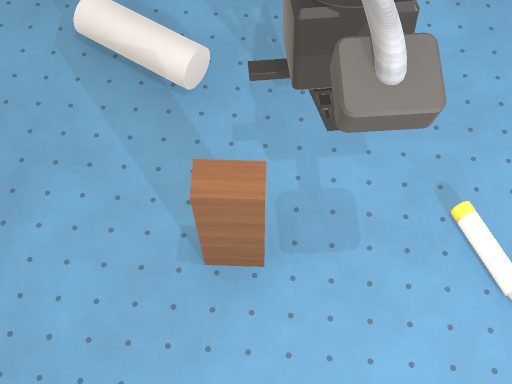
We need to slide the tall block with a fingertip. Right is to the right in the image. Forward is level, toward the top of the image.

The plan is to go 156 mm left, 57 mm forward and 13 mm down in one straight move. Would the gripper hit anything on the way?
No.
